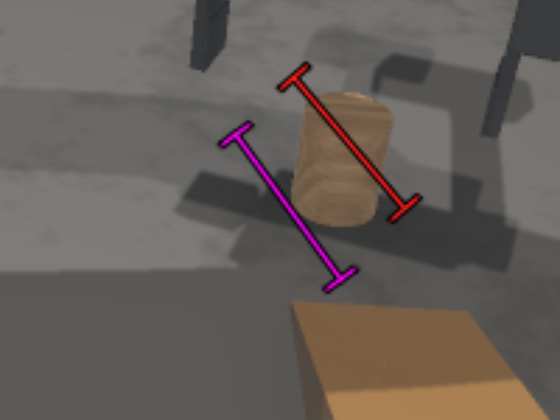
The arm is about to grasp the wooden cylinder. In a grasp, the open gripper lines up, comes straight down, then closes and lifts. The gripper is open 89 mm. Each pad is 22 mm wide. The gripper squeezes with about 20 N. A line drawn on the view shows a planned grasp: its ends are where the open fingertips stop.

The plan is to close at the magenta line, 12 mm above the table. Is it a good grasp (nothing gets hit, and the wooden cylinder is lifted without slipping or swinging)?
No.
